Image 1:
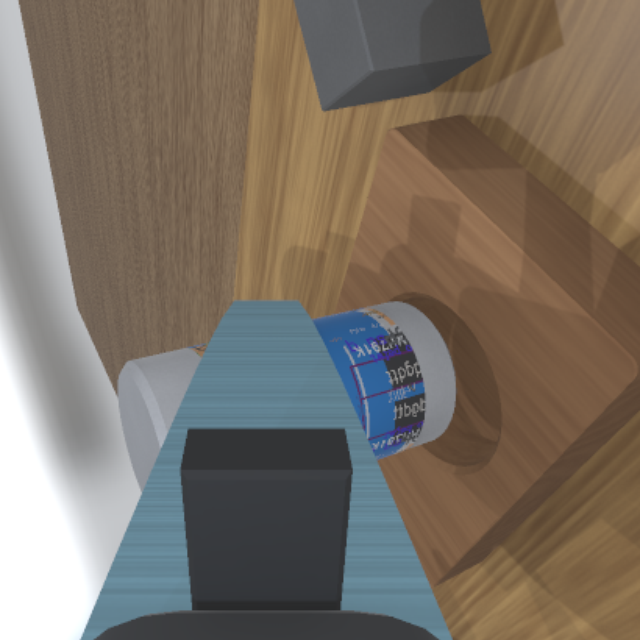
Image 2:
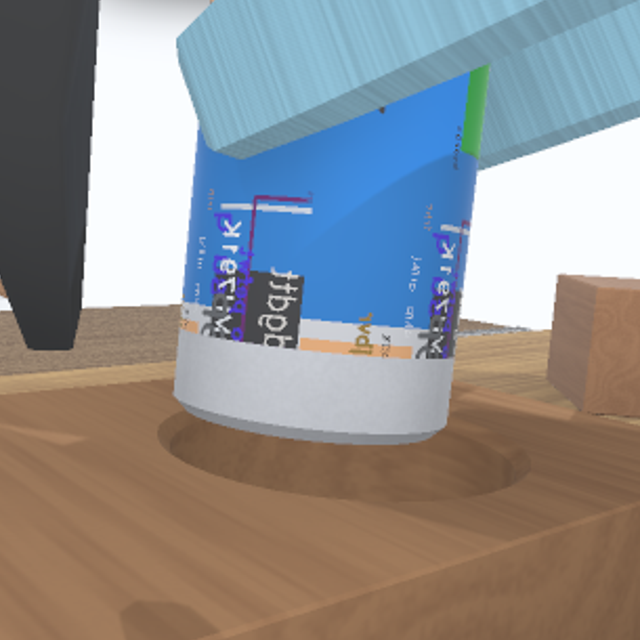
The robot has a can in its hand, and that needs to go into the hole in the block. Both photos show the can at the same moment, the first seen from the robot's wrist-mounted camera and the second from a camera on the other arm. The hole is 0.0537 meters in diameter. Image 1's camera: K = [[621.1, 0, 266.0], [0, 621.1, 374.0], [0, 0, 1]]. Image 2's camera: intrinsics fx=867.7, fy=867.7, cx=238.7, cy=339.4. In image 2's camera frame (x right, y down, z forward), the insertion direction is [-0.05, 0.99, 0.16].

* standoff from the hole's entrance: 1.9 mm
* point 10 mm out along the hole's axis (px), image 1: (402, 395)
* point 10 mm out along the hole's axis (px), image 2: (344, 376)
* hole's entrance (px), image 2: (340, 438)
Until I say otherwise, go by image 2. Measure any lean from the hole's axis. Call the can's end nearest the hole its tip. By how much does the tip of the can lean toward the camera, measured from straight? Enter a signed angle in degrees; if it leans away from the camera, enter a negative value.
5°
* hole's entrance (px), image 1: (429, 385)
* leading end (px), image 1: (409, 371)
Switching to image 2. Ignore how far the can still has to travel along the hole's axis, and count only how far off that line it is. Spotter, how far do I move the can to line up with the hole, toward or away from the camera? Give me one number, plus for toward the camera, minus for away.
+4.6 mm
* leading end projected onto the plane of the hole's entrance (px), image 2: (306, 428)
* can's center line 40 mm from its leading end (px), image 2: (333, 170)
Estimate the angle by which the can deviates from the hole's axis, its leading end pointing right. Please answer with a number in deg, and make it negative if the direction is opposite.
-2
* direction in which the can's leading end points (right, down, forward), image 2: [-0.10, 0.99, 0.08]
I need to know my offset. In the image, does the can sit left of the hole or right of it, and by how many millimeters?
Left of it, 5.5 mm
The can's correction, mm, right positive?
5.5 mm
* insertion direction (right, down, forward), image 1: [0.88, -0.30, 0.36]
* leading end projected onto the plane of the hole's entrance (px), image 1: (414, 369)
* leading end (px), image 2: (307, 417)
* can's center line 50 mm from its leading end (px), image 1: (266, 412)
